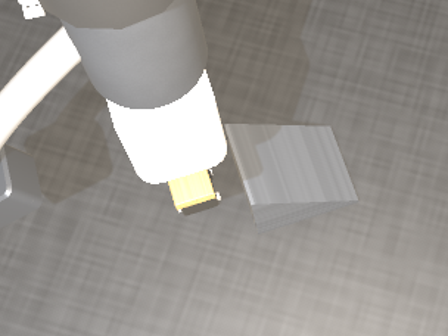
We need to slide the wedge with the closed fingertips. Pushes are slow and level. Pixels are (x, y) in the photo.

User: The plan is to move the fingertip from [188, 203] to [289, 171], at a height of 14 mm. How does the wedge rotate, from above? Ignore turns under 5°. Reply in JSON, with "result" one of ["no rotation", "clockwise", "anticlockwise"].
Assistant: {"result": "no rotation"}
